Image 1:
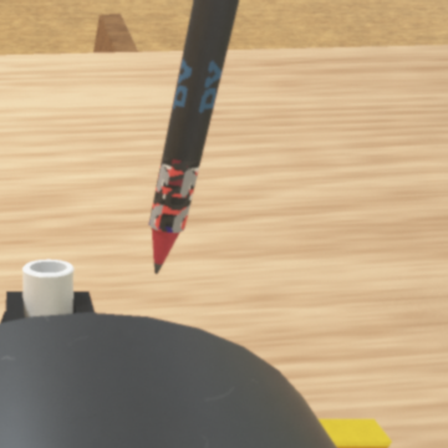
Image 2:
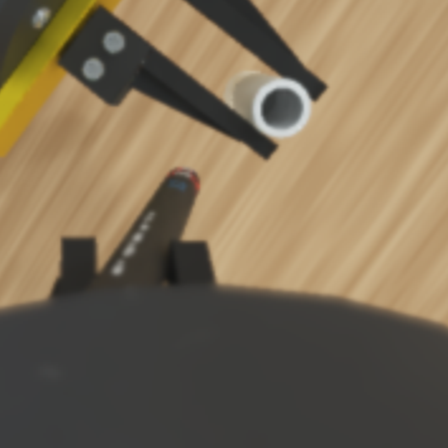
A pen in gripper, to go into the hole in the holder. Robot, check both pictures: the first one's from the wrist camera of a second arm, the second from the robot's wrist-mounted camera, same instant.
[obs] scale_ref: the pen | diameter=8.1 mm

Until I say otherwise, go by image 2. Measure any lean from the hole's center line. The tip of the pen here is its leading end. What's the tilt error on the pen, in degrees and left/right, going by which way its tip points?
8° right

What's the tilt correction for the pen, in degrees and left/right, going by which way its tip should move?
8° left

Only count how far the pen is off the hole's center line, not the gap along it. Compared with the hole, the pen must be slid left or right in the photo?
Right

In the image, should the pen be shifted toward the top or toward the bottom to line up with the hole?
Toward the top
